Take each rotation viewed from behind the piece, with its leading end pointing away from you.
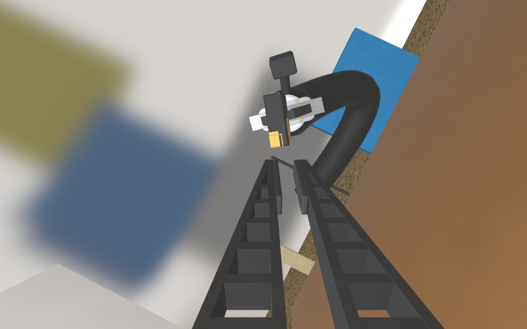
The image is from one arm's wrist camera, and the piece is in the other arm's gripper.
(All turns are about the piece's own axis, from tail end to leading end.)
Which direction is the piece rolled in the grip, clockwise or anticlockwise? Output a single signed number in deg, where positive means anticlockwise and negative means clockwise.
6
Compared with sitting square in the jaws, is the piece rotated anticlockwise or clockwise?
Anticlockwise
